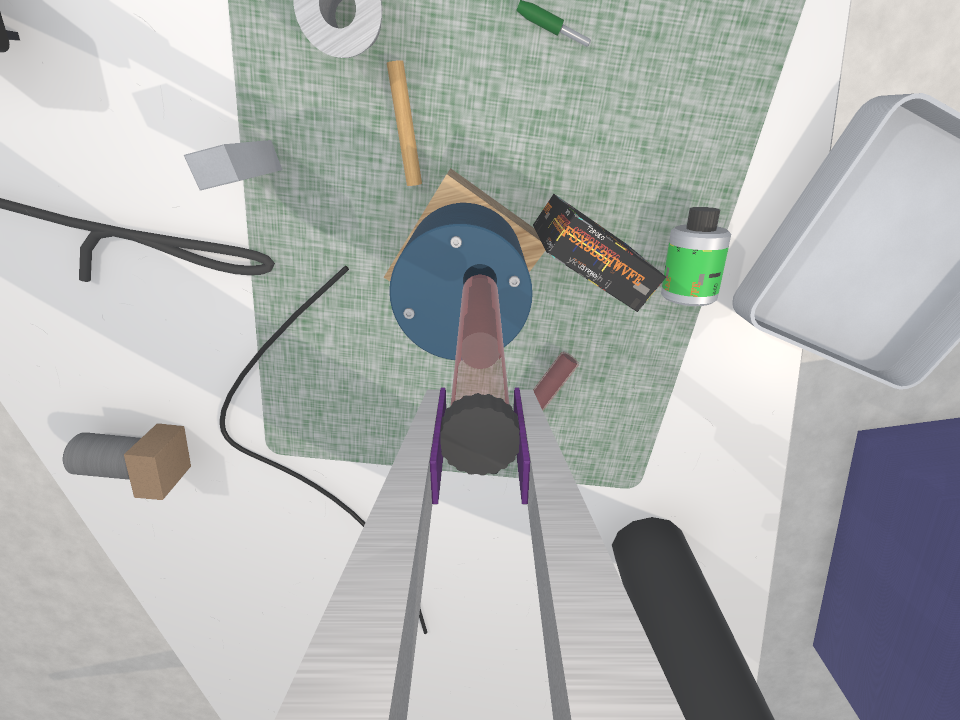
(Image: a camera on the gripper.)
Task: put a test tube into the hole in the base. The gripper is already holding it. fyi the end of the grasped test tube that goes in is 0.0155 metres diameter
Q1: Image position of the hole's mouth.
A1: (479, 280)

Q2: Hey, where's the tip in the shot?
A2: (480, 291)

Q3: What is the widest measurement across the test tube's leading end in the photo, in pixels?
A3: 32 px

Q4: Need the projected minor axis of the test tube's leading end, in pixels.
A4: 30 px

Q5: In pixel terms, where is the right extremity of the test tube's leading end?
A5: (496, 291)

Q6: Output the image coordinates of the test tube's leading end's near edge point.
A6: (480, 275)

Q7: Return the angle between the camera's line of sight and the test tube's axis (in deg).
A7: 18 deg

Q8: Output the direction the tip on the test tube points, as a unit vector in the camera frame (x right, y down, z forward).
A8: [0.00, -0.44, 0.90]

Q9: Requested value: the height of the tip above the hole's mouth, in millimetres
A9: 15.4 mm

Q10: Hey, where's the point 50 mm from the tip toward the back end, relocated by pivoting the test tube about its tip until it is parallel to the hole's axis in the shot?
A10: (480, 336)

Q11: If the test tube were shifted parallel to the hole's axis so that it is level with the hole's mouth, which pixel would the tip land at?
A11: (480, 280)
